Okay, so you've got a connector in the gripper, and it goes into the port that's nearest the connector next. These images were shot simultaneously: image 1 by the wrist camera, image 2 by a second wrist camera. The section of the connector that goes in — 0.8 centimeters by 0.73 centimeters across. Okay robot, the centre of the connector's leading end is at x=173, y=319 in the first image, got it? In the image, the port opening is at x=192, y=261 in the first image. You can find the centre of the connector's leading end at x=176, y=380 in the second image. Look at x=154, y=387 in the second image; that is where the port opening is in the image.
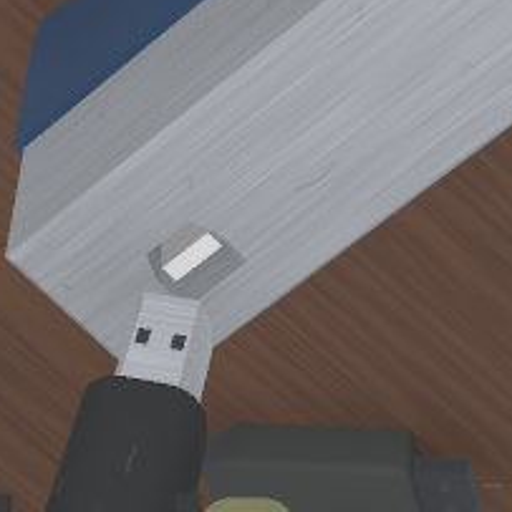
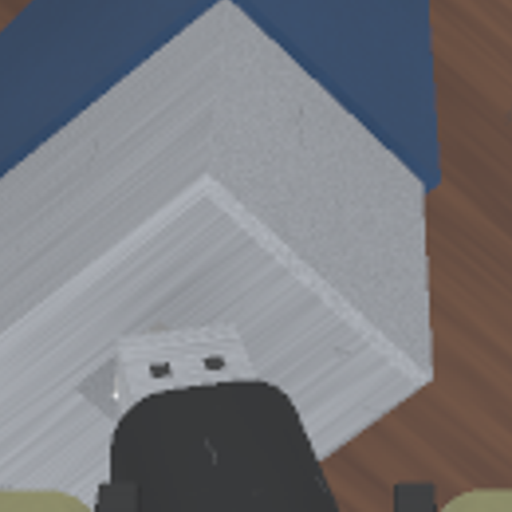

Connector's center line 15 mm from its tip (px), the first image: x=139, y=444
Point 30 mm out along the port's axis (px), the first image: x=203, y=469
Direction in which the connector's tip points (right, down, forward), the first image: [0.23, -0.53, 0.81]
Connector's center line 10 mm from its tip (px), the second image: x=200, y=453
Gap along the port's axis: 4.1 mm
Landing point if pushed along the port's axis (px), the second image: x=181, y=339
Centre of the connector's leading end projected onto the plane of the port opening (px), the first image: x=173, y=295
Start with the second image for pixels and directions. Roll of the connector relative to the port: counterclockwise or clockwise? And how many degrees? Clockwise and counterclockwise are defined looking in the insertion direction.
42.2° clockwise
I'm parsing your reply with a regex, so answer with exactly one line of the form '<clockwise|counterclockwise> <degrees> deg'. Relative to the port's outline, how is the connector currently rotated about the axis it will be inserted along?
clockwise 42.2 deg
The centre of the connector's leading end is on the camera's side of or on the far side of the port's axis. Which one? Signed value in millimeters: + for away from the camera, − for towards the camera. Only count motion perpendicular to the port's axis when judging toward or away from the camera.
-4.3
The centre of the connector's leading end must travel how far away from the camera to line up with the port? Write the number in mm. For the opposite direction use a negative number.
4.3
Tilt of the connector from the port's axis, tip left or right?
Left
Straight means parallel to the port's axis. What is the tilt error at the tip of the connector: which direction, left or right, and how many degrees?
Left, 11.5°
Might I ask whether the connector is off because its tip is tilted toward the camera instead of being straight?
No
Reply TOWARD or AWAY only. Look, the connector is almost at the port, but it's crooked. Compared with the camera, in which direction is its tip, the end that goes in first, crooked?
AWAY
